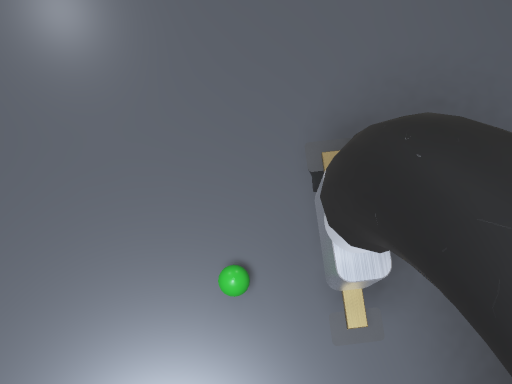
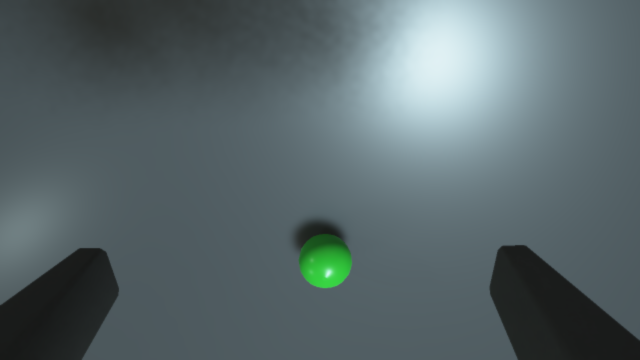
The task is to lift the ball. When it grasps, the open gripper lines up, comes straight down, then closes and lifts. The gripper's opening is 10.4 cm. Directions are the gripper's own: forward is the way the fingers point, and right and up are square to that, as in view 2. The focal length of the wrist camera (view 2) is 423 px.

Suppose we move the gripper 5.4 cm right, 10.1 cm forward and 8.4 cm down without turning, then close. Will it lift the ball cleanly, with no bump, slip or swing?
No

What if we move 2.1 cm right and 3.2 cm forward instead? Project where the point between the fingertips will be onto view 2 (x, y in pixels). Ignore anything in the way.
(367, 204)

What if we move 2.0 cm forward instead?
(304, 226)

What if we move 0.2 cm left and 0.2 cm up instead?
(293, 262)

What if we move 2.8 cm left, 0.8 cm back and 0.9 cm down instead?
(194, 315)

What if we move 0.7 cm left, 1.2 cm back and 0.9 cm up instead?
(264, 275)

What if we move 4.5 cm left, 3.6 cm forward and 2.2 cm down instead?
(191, 249)

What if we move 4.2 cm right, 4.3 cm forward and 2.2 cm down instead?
(418, 237)
